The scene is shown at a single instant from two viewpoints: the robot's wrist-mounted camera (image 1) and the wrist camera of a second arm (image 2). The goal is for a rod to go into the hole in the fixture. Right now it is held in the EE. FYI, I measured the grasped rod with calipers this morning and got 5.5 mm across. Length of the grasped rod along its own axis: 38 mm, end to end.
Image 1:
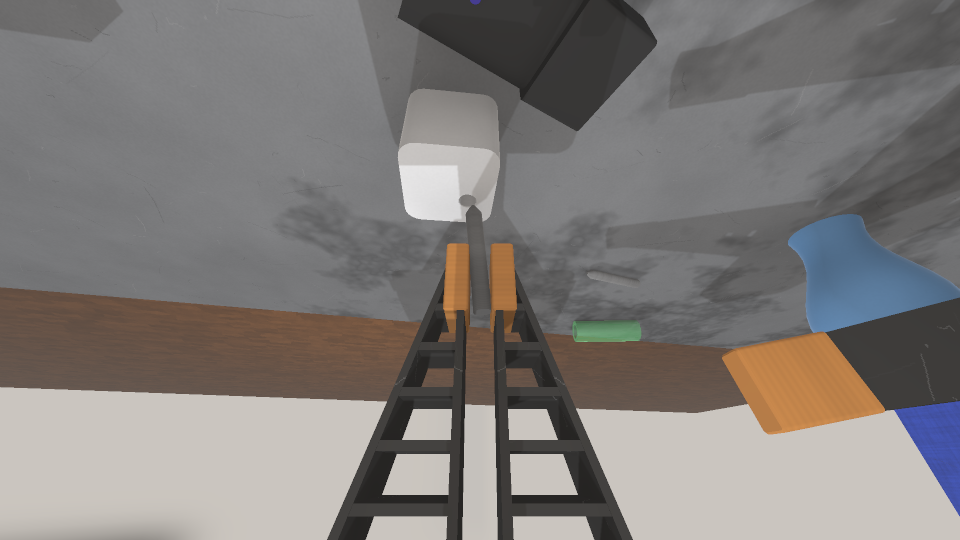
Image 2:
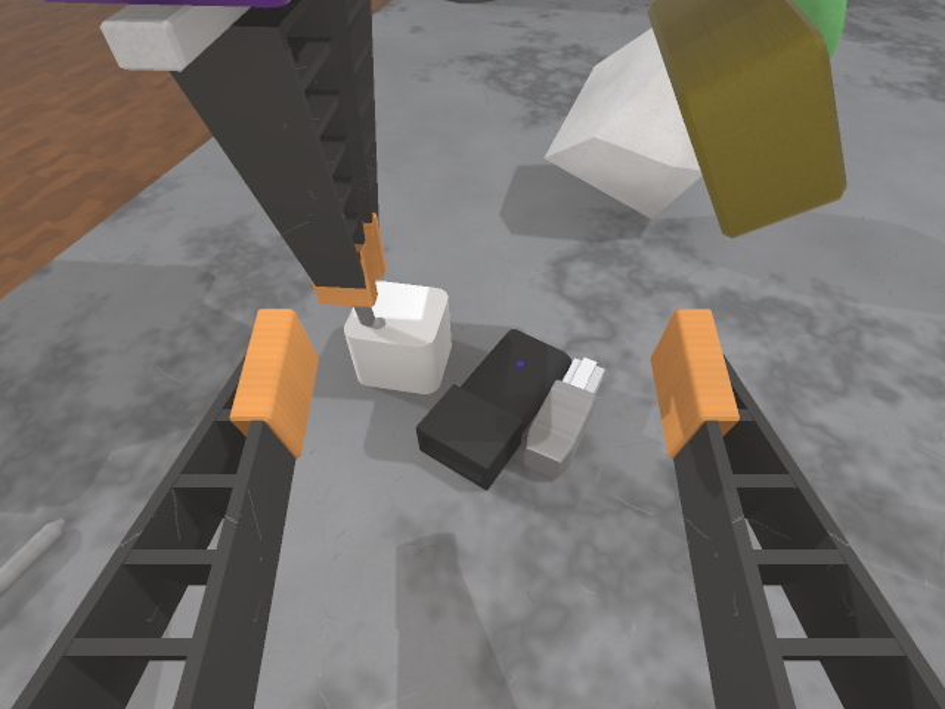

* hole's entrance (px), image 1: (467, 201)
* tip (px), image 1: (472, 206)
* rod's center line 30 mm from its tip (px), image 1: (480, 286)
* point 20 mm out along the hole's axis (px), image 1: (466, 250)
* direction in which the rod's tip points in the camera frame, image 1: [-0.08, -0.89, 0.45]
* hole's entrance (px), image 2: (377, 322)
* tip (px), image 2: (369, 325)
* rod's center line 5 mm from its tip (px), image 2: (366, 316)
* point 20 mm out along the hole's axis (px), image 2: (368, 279)
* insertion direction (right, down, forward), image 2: [0.00, 0.66, 0.75]
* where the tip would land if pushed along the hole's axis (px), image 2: (369, 326)
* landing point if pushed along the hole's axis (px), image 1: (472, 206)
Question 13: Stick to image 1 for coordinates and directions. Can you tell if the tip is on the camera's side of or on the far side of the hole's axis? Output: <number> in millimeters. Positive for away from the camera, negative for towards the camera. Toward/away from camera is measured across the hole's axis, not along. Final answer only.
2.3
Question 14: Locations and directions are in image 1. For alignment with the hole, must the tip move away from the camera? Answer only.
no
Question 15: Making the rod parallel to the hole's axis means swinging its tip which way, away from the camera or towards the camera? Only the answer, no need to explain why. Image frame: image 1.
away
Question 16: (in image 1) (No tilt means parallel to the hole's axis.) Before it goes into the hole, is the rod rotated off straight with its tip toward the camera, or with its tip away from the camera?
It's rotated with its tip toward the camera.
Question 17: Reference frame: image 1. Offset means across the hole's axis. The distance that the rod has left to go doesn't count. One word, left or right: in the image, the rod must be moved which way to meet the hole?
left
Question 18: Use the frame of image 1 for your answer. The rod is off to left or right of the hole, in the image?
Right
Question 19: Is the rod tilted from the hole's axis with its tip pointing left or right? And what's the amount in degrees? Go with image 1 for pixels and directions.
left, 4.9°
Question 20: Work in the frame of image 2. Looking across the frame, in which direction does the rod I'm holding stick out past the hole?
To the left.
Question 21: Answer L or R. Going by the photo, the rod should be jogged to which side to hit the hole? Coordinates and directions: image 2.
R
